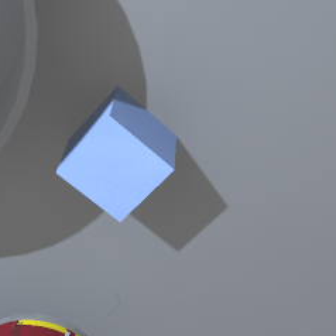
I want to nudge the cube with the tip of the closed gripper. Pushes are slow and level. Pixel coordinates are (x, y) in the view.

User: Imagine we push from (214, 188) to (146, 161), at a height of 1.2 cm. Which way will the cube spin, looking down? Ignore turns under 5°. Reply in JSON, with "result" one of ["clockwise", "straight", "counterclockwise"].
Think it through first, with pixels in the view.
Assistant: In the view, it goes mostly left.
The center of mass is at (119, 153). Projected to the push's height, it's at (120, 149).
The push's line passes through the center of mass.
Pushing left, through the center of mass, slides it with almost no turn.
Answer: {"result": "straight"}
